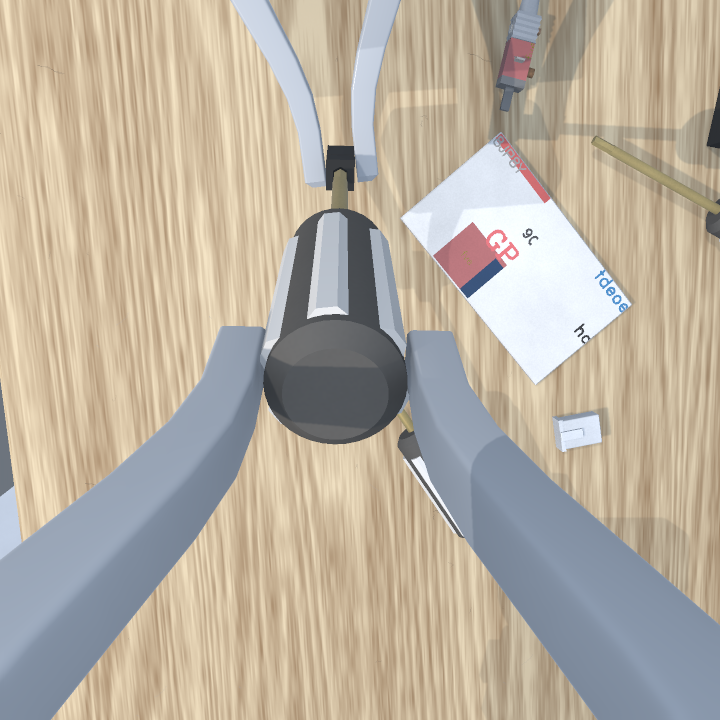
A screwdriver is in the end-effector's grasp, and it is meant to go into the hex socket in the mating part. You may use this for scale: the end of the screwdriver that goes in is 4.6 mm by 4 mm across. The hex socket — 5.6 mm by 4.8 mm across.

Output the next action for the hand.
It's lined up and straight, so guide it straight in.
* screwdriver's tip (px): (340, 176)
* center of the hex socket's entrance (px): (340, 175)
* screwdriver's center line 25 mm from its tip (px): (339, 197)
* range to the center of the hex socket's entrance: 22.5 cm
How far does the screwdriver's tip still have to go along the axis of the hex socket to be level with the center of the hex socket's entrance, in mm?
Can't tell exactly when looking along the axis: about 0 to 19 mm. A look from the side would settle it.
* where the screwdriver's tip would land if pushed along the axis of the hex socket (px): (340, 175)
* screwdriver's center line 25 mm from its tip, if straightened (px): (339, 197)
